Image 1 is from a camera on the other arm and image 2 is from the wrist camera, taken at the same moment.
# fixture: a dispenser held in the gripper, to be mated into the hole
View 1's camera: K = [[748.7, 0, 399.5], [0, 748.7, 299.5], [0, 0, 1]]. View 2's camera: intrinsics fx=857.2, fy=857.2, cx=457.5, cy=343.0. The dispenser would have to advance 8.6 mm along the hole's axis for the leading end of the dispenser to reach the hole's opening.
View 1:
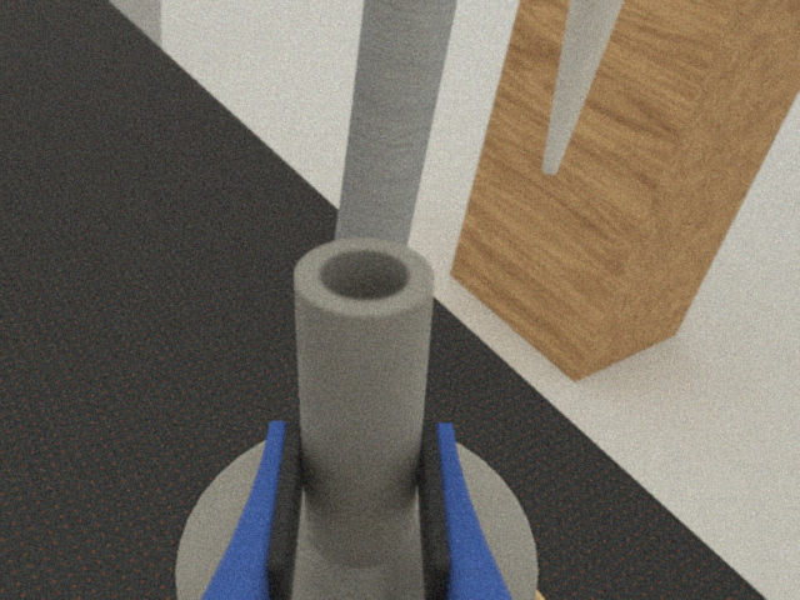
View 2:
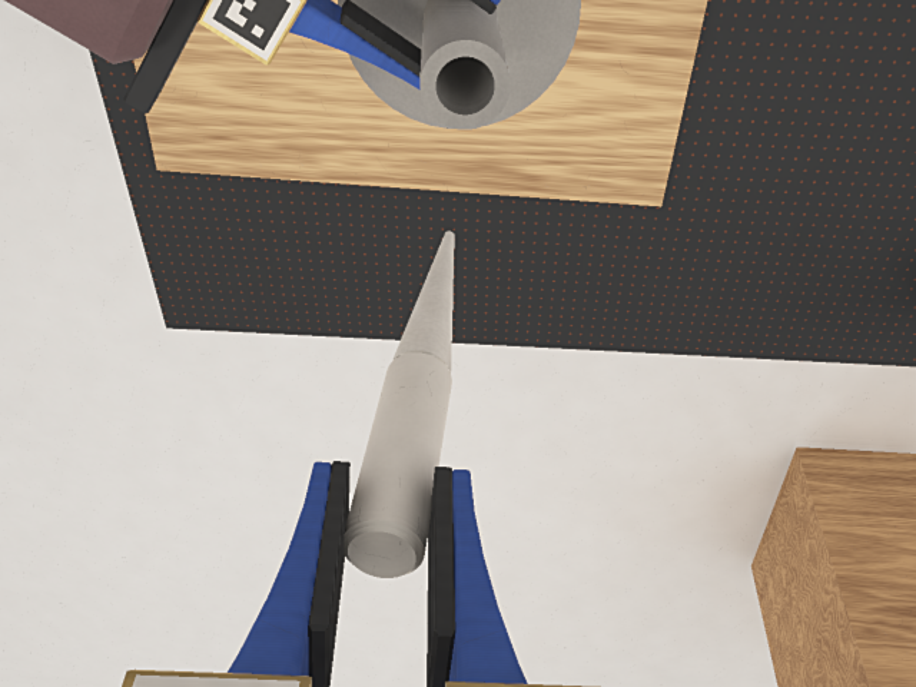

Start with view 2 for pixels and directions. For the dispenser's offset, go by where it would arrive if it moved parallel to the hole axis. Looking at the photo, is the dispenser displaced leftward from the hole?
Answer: Yes
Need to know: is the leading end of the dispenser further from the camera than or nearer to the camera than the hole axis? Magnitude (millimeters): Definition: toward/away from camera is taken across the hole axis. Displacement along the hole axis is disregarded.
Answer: 28.3 mm further
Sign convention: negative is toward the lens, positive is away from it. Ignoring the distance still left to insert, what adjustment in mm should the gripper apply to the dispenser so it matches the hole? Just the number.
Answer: -28.3
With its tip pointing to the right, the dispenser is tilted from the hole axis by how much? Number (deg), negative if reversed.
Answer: 6
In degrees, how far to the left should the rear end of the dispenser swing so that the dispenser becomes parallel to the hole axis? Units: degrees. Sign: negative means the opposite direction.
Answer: -6
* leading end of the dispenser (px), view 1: [549, 170]
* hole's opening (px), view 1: [364, 274]
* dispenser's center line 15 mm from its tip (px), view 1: [578, 66]
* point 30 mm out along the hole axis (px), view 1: [369, 34]
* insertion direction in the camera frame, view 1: [-0.04, 0.81, 0.58]
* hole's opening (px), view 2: [465, 86]
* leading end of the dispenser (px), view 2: [449, 235]
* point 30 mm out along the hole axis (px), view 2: [469, 145]
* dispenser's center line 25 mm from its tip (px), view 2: [435, 299]
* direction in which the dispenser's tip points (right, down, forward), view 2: [0.09, -0.57, 0.81]
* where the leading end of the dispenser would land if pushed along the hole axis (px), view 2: [449, 216]
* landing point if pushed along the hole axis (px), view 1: [539, 224]
